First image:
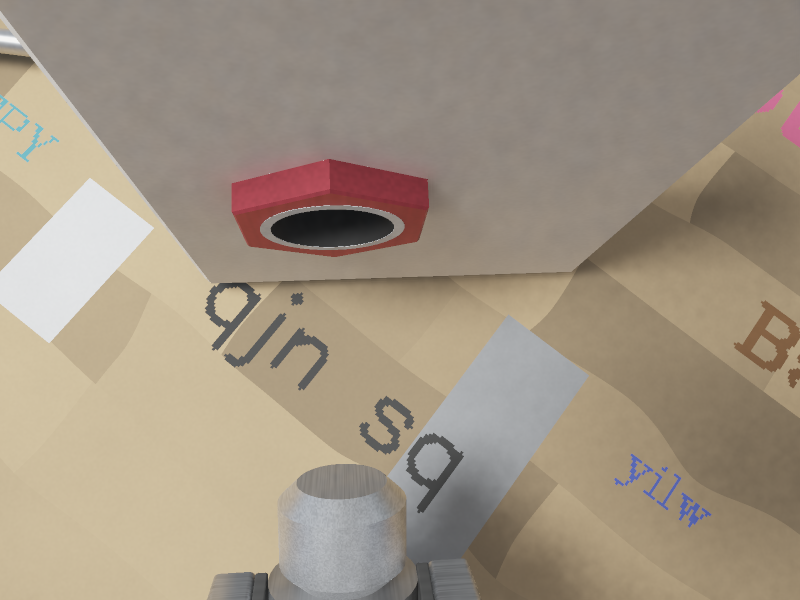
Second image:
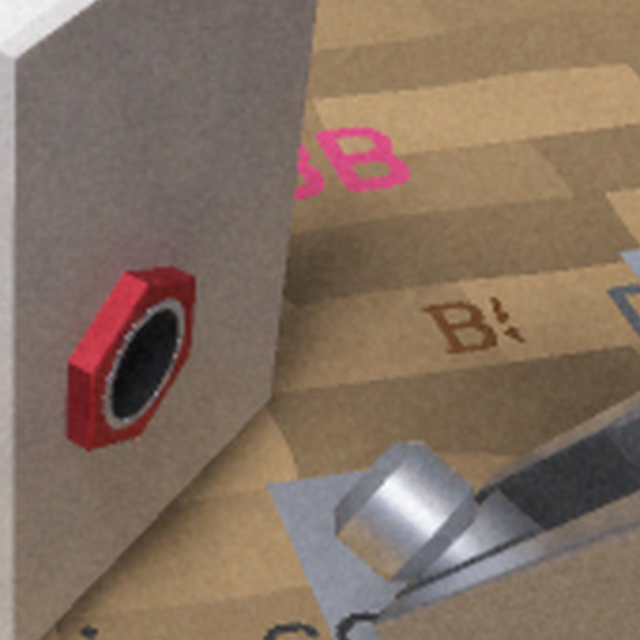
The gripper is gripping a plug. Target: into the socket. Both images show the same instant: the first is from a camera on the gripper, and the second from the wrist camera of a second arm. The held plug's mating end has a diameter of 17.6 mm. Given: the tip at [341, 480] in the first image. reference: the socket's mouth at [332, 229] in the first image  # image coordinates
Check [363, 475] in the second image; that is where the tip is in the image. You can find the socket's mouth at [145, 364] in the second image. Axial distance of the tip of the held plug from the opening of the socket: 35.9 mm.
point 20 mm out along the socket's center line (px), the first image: [337, 365]
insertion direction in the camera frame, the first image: [-0.05, -0.98, 0.21]
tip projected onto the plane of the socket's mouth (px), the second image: [145, 363]
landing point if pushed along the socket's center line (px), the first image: [333, 229]
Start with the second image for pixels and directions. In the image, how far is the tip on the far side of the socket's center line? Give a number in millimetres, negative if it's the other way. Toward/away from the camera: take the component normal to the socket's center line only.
0.0
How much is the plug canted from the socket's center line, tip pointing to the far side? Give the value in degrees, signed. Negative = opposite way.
-15
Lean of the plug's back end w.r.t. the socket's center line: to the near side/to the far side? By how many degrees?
far side, 15°
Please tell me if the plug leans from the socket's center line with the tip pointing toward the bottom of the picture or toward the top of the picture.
up
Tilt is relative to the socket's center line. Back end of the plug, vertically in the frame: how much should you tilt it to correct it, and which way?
15°, up
